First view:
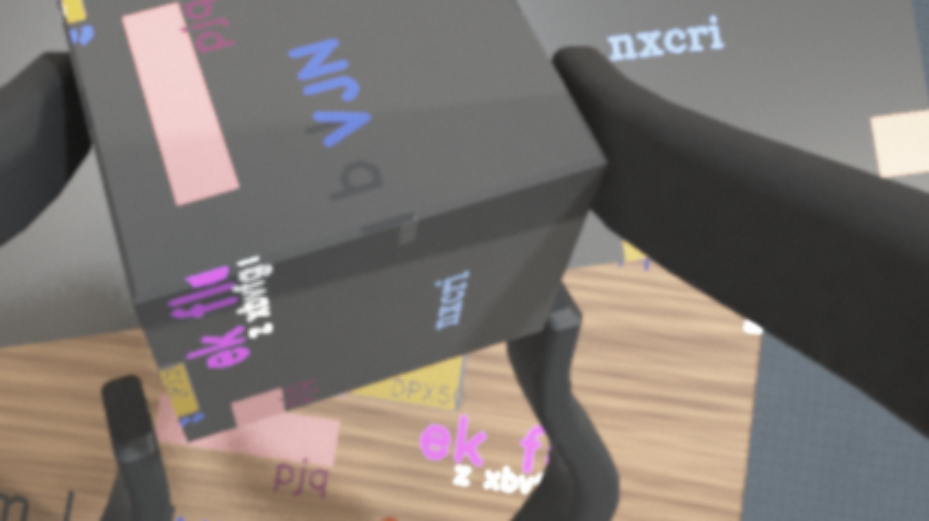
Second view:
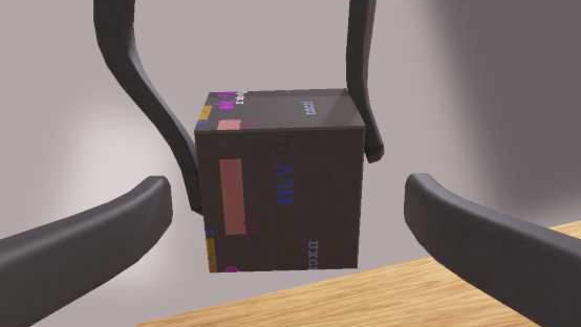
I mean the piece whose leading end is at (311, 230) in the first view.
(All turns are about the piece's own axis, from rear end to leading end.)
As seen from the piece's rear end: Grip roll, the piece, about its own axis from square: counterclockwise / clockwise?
counterclockwise
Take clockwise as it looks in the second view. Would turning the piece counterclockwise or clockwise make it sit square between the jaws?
counterclockwise
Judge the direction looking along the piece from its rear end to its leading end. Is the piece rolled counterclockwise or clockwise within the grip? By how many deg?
counterclockwise, 18°
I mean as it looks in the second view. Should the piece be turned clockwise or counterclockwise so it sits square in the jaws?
counterclockwise
